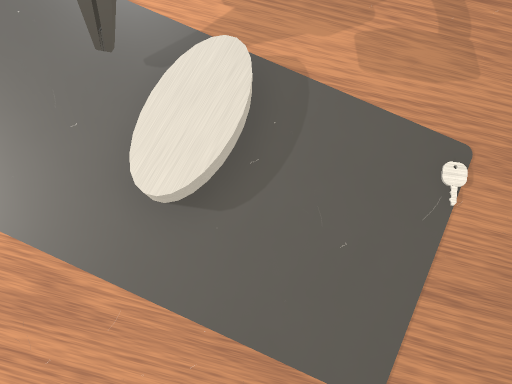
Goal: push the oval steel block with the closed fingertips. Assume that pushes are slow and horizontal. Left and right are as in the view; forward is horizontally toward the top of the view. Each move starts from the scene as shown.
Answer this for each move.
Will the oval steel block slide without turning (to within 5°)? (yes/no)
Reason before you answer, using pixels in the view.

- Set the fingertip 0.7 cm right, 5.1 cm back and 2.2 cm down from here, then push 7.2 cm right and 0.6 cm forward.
Center of mass: (194, 120)
Path: (116, 107) to (188, 101)
Looking along the push, its line passes 2.4 cm left of the center of mass.
Pushing on the left turns it clockwise.
Answer: no

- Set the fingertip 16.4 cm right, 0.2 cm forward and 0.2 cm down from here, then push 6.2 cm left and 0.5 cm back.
Center of mass: (194, 120)
Path: (273, 49) to (209, 54)
Looking along the push, its line passes 6.3 cm right of the center of mass.
Pushing on the right turns it counterclockwise.
Answer: no

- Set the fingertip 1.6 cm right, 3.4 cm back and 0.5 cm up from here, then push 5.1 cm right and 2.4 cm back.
Center of mass: (194, 120)
Path: (118, 81) to (171, 105)
The line of the push goes through the center of mass.
That leaves almost no lever to turn it.
Answer: yes

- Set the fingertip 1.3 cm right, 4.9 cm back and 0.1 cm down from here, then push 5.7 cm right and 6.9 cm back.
Center of mass: (194, 120)
Path: (116, 98) to (173, 168)
Looking along the push, its line passes 4.5 cm right of the center of mass.
Pushing on the right turns it counterclockwise.
Answer: no

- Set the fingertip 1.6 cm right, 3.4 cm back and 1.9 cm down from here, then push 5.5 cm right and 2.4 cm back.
Center of mass: (194, 120)
Path: (125, 90) to (179, 113)
Looking along the push, its line passes 0.2 cm left of the center of mass.
That leaves almost no lever to turn it.
Answer: yes

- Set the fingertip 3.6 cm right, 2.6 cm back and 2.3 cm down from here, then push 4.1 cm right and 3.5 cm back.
Center of mass: (194, 120)
Path: (145, 84) to (185, 117)
Looking along the push, its line passes 0.2 cm right of the center of mass.
That leaves almost no lever to turn it.
Answer: yes

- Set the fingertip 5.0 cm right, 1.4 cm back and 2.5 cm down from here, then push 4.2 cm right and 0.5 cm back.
Center of mass: (194, 120)
Path: (160, 74) to (201, 79)
Looking along the push, its line passes 4.8 cm left of the center of mass.
Pushing on the left turns it clockwise.
Answer: no

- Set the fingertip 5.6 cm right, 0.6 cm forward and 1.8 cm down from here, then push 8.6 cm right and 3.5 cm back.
Center of mass: (194, 120)
Path: (165, 52) to (250, 85)
Looking along the push, its line passes 5.6 cm left of the center of mass.
Pushing on the left turns it clockwise.
Answer: no
